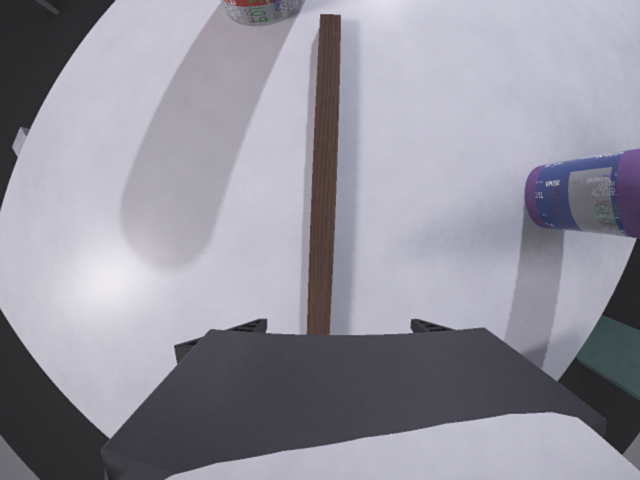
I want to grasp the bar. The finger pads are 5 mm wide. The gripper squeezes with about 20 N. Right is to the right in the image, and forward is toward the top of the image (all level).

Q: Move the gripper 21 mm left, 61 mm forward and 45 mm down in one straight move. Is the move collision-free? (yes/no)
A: yes
